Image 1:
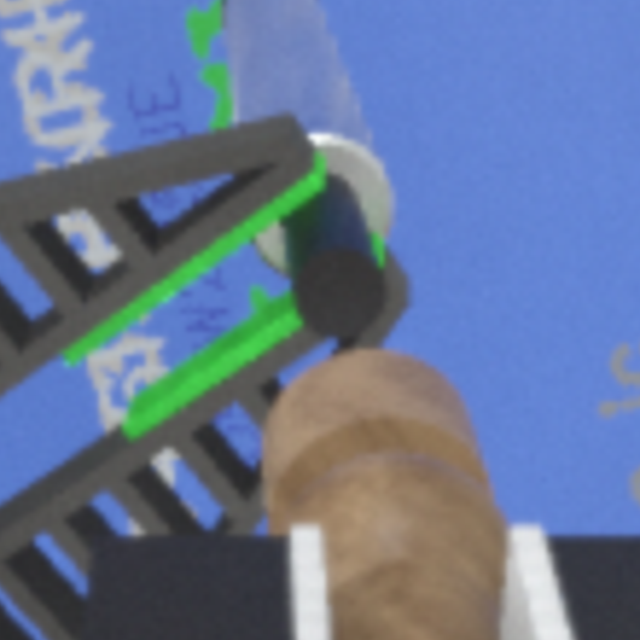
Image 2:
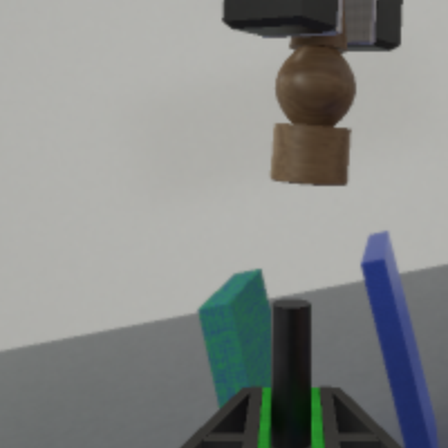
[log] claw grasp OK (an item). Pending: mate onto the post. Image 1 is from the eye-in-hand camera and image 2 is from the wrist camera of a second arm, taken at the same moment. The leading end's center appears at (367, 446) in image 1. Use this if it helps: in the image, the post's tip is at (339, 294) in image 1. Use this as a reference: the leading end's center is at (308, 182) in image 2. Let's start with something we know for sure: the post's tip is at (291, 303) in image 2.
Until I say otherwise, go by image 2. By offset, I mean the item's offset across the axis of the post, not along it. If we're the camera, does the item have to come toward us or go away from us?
away from us
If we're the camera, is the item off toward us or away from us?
toward us
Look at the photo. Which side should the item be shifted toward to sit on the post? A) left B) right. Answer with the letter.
A
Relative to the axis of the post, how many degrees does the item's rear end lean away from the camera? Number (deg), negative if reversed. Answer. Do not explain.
-3
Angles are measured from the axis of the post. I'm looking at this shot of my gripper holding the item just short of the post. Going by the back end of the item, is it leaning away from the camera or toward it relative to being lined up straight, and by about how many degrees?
Toward the camera, 3°
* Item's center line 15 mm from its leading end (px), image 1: (388, 556)
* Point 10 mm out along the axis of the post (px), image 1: (349, 335)
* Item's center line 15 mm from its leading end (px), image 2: (314, 102)
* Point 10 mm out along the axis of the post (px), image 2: (291, 248)
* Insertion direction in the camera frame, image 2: [0.00, 0.99, -0.13]
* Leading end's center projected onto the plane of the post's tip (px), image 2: (309, 305)
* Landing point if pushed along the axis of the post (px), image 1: (342, 342)
